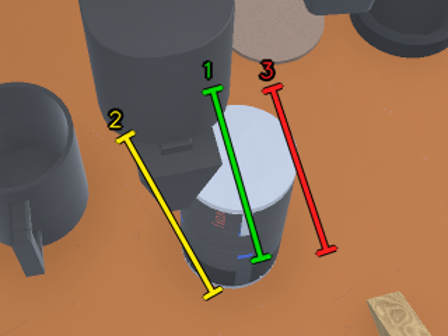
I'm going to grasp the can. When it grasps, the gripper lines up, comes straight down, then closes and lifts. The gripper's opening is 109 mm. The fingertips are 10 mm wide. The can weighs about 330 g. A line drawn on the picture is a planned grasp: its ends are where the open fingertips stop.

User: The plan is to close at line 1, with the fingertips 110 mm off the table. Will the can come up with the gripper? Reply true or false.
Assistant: true
